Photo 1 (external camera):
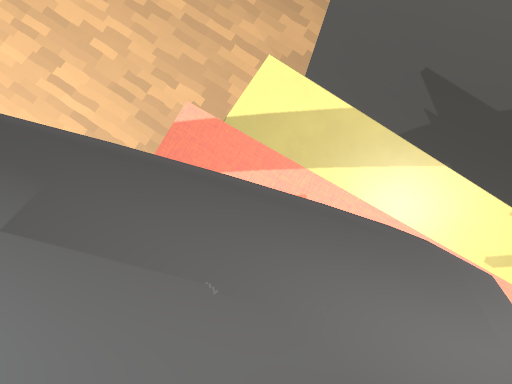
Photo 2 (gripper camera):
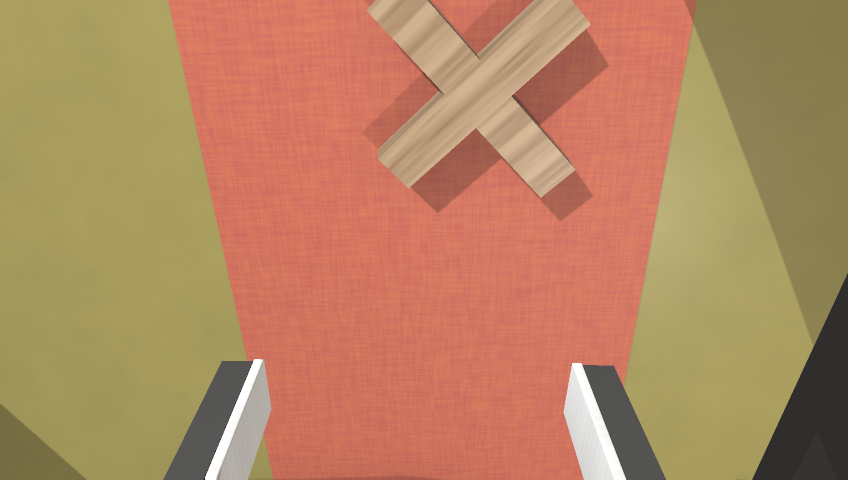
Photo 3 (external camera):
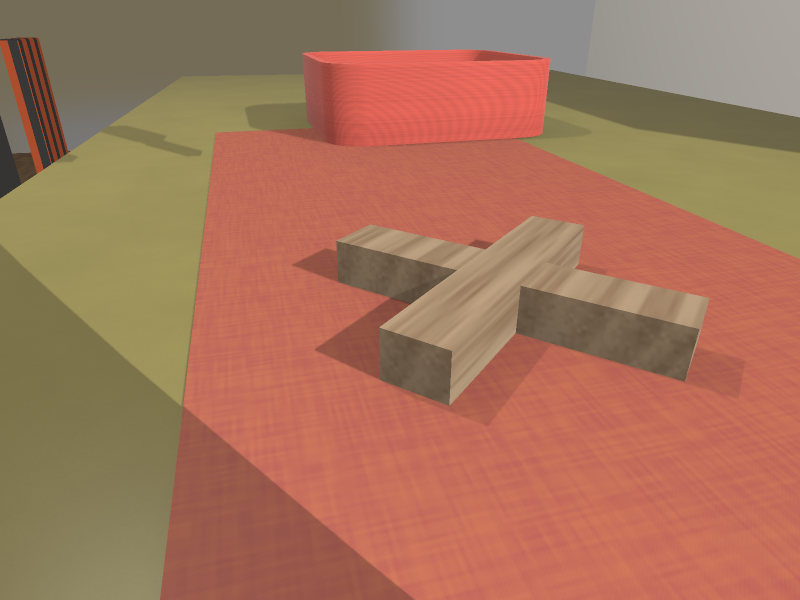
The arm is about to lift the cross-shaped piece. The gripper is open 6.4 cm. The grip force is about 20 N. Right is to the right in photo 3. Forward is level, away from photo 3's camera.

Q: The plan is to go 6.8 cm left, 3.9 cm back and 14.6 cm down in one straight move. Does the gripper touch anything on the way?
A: No
